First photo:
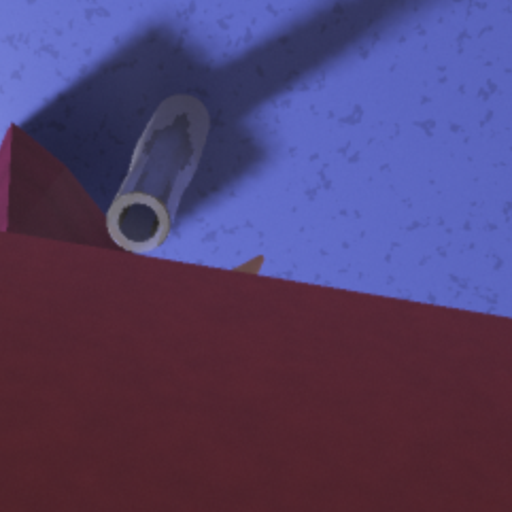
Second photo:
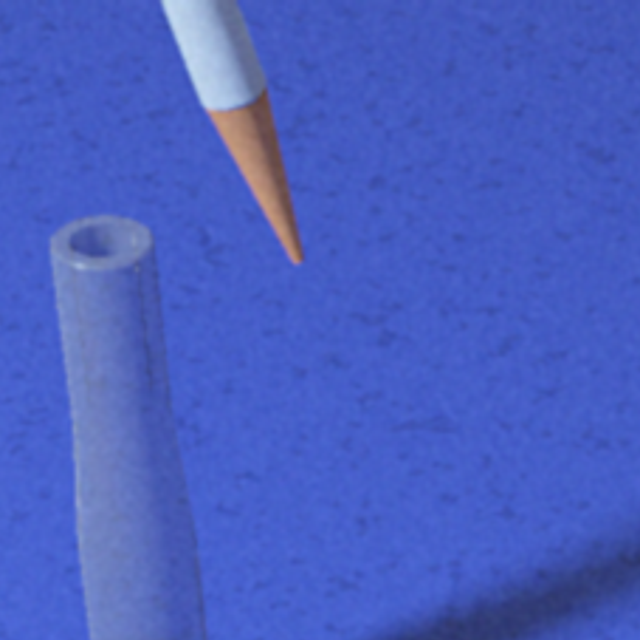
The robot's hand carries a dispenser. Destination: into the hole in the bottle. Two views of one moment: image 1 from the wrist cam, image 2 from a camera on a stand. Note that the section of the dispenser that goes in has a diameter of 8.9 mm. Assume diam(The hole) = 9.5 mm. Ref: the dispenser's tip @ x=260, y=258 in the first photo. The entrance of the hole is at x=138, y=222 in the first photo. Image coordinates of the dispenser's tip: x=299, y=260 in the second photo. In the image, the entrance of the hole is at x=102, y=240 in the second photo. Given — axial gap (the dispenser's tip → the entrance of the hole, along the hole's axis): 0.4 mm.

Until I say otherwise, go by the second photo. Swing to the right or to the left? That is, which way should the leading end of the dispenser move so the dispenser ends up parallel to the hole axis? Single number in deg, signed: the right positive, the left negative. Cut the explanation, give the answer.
-15

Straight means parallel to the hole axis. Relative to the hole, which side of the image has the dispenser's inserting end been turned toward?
Right

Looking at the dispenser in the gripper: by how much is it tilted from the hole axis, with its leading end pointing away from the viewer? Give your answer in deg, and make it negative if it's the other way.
-3

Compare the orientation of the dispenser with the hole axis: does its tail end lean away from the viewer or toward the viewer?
away

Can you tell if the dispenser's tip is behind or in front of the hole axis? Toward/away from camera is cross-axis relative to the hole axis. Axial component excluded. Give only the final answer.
in front
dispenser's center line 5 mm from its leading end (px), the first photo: x=254, y=265
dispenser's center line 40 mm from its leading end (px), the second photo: x=201, y=6
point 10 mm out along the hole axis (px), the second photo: x=94, y=178
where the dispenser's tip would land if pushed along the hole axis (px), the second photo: x=299, y=262
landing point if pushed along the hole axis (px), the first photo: x=260, y=257

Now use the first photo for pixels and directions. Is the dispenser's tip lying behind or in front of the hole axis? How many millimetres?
behind, 1.2 mm
